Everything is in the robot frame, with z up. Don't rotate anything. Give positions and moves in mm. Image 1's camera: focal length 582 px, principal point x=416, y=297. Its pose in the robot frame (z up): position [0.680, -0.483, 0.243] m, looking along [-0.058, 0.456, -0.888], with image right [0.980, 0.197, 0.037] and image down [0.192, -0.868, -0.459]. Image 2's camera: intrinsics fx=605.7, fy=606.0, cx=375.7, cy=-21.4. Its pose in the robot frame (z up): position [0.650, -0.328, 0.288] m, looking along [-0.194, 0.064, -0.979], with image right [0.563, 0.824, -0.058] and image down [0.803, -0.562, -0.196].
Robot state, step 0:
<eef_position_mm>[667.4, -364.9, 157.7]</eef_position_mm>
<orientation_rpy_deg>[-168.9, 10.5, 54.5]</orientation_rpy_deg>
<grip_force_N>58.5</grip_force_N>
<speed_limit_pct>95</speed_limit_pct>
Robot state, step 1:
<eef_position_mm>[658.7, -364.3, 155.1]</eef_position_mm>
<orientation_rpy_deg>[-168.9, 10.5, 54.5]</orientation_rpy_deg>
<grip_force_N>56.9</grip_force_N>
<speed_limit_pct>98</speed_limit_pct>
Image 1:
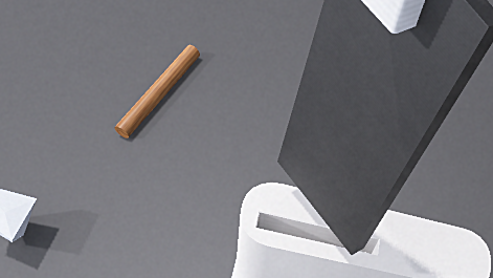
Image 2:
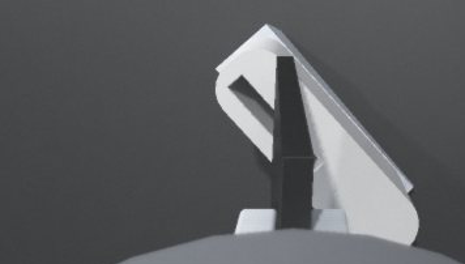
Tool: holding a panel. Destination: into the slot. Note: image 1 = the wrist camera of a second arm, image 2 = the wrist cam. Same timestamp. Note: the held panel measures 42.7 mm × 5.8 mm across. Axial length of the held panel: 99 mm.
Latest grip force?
56.9 N

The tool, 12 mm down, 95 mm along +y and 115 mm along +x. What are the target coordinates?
[773.7, -269.3, 143.1]

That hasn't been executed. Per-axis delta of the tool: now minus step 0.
[-8.7, 0.6, -2.6]

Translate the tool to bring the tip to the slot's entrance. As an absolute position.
[658.8, -369.7, 145.4]
